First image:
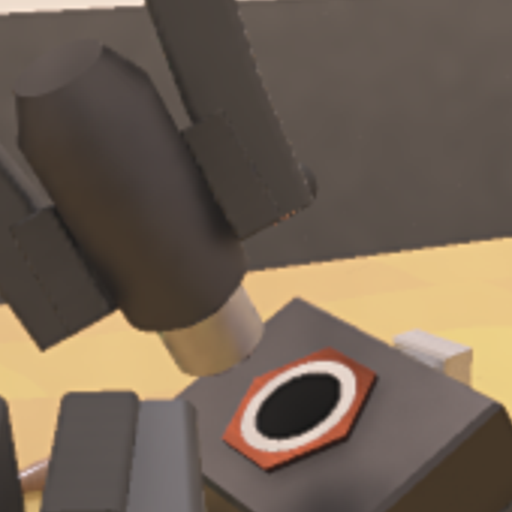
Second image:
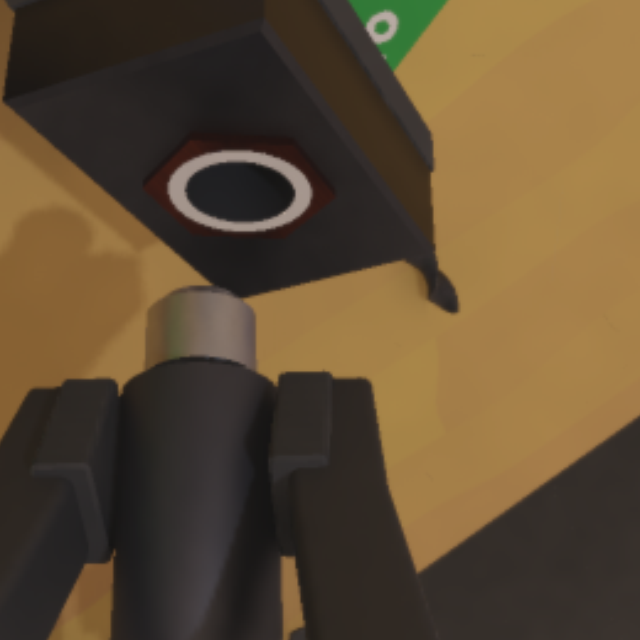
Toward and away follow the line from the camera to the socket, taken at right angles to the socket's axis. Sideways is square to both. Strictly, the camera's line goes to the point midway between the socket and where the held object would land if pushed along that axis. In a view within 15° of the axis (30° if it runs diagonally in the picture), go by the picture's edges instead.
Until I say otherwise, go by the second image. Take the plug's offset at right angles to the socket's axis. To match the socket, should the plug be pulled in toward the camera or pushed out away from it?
Pulled in

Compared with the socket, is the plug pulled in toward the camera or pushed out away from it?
Pushed out

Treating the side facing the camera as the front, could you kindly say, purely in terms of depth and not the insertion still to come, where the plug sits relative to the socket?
Behind it

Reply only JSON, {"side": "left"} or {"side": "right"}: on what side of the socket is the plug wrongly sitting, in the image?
{"side": "left"}

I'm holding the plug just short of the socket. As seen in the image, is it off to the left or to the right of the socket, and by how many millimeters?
To the left, 4.9 mm

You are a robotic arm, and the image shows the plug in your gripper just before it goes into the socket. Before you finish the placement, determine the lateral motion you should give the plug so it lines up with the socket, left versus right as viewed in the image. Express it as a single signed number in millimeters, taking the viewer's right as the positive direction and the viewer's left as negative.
+4.9 mm
